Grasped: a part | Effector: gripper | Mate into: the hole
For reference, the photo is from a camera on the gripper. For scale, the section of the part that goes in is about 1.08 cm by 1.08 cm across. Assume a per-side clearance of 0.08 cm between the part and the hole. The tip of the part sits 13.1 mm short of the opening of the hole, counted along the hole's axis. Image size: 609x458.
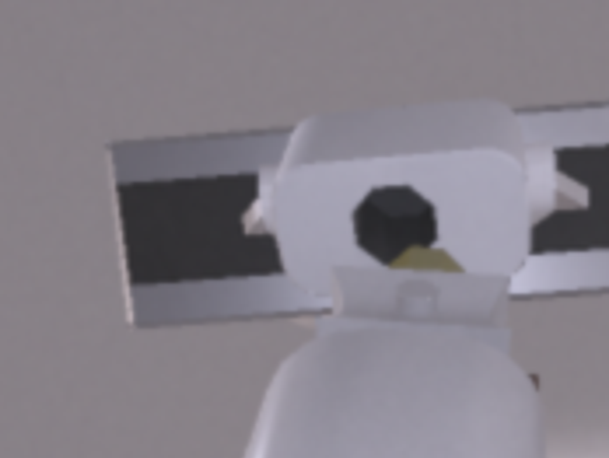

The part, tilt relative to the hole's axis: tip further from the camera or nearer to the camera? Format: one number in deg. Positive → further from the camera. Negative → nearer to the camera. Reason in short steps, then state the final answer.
Tip at (426, 281)
30 mm back along its center line: (410, 406)
If it were straight, that would be at (419, 405)
The difference has a component of 1.6 px further from the camera
At about 7.06 px/mm, that's 1.6 / 7.06 = 0.2 mm
Its back end leans asin(0.2 / 30) = 0° that way
=> 0
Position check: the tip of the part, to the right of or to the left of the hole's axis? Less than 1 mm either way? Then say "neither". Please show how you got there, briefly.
Tip at (426, 281), hole at (395, 226)
Gap along the axis ≈ 13.1 mm
Pushed straight in, it lands at (429, 239)
Its miss has a component of 35.1 px to the right
Scale that way ≈ 6.71 px/mm
Offset = 35.1 / 6.71 = 5.2 mm
=> right
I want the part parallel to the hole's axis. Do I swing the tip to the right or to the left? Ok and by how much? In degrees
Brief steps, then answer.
Tip at (426, 281)
30 mm back along its center line: (410, 406)
If it were straight, that would be at (419, 405)
The difference has a component of 8.9 px to the left
At about 8.6 px/mm, that's 8.9 / 8.6 = 1.0 mm
Its back end leans asin(1.0 / 30) = 2° that way, so its tip points to the right
=> left, 2°
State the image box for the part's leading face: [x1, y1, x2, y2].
[389, 247, 464, 314]
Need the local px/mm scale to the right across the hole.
6.7
